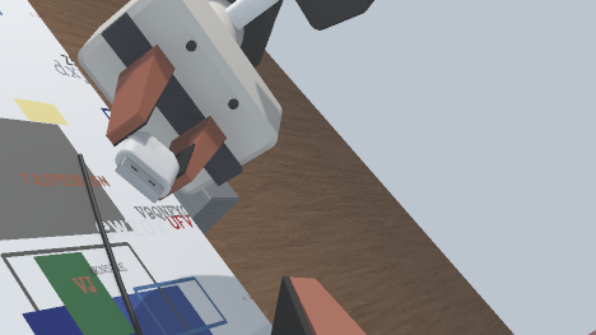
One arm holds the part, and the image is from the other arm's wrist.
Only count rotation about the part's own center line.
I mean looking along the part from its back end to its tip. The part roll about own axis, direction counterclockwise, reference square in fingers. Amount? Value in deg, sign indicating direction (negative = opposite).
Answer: -13
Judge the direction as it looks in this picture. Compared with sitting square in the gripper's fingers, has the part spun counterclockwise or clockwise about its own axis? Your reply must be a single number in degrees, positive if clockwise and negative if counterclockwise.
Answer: -13
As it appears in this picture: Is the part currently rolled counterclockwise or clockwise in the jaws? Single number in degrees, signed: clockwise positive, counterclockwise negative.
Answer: -13
